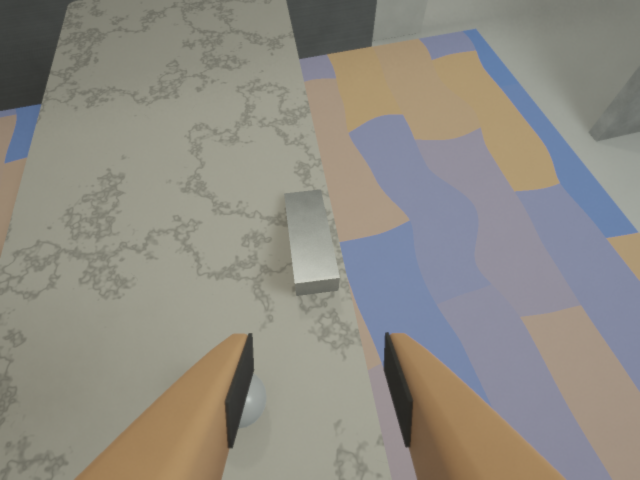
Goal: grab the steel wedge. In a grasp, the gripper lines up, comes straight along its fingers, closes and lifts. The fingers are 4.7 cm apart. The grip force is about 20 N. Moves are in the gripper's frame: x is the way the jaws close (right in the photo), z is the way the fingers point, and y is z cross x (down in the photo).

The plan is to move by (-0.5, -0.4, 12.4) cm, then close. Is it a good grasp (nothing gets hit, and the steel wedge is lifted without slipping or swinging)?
No.
